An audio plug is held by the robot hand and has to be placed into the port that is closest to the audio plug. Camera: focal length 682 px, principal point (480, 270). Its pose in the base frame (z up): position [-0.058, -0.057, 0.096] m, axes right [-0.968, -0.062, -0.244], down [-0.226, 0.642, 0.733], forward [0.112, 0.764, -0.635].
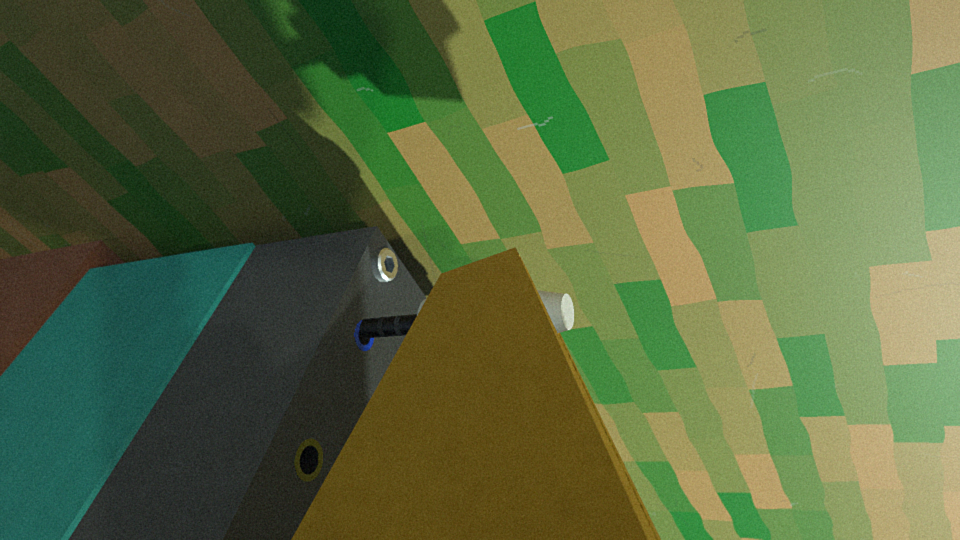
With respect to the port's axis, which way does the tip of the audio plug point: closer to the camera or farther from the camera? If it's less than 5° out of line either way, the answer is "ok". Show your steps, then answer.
Tip at (363, 328)
30 mm back along its center line: (516, 315)
If it were straight, that would be at (516, 317)
The difference has a component of 0.3 px closer to the camera
At about 2.62 px/mm, that's 0.3 / 2.62 = 0.1 mm
Its tail end leans asin(0.1 / 30) = 0° that way
Final answer: ok
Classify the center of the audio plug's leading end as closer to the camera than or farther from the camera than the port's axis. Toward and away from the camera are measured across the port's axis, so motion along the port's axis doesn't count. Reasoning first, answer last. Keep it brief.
Tip at (363, 328), port at (364, 335)
Gap along the axis ≈ 3.9 mm
Pushed straight in, it lands at (346, 329)
Its miss has a component of 17.5 px closer to the camera
Scale that way ≈ 3.39 px/mm
Offset = 17.5 / 3.39 = 5.2 mm
Final answer: Closer
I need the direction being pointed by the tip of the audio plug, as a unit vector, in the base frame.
[0.88, 0.47, 0.00]
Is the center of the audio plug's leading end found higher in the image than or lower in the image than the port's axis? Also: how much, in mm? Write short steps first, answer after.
Tip at (363, 328), port at (364, 335)
Gap along the axis ≈ 3.9 mm
Pushed straight in, it lands at (346, 329)
Its miss has a component of 6.8 px up in the image
Scale that way ≈ 5.45 px/mm
Offset = 6.8 / 5.45 = 1.2 mm
Final answer: Higher, 1.2 mm
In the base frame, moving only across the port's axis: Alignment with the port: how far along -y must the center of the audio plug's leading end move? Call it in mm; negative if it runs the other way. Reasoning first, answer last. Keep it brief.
Move down in the image ≈ 1.2 mm, along [-0.30, 0.57, 0.76]
Move farther from the camera ≈ 5.2 mm, along [-0.36, 0.67, -0.65]
y: 1.2 × 0.57 + 5.2 × 0.67 = 4.2 mm
Final answer: -4.2
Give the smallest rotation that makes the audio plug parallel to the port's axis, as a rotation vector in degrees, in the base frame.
[0, 0, 0]
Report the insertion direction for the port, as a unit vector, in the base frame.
[0.88, 0.47, 0.00]
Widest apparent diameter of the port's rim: 20 px
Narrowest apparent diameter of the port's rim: 12 px
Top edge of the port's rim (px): (363, 325)
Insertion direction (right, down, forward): [-0.88, 0.10, 0.46]
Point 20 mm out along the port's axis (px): (457, 328)
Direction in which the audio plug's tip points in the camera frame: [-0.88, 0.11, 0.46]
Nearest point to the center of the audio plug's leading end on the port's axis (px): (381, 334)
